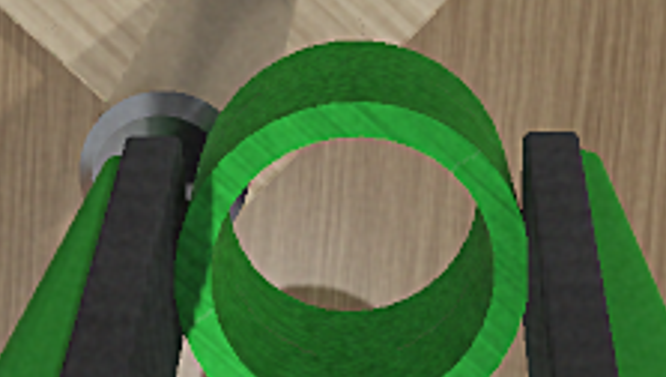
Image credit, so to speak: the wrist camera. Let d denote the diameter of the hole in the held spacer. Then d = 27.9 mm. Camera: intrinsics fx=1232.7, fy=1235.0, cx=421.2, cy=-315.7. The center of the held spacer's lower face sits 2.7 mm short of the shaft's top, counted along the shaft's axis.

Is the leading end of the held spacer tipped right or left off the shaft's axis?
Left
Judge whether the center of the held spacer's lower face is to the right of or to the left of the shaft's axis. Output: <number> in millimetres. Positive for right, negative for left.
21.3
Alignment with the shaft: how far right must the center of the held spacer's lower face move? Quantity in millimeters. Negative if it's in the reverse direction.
-21.3
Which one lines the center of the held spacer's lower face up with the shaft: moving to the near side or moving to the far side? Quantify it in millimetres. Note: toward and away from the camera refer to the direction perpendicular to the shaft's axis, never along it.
Far side, 5.7 mm
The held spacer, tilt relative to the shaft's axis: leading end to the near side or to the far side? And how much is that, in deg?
Far side, 1.5°
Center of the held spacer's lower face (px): (353, 191)
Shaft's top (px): (160, 181)
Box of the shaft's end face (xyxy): [92, 115, 229, 247]
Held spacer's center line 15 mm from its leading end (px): (353, 264)
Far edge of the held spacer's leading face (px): (316, 337)
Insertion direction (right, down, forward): [-0.01, -0.09, 1.00]
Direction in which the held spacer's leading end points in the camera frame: [-0.06, -0.08, 1.00]
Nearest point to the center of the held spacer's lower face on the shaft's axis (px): (155, 193)
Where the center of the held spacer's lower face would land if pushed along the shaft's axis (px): (354, 179)
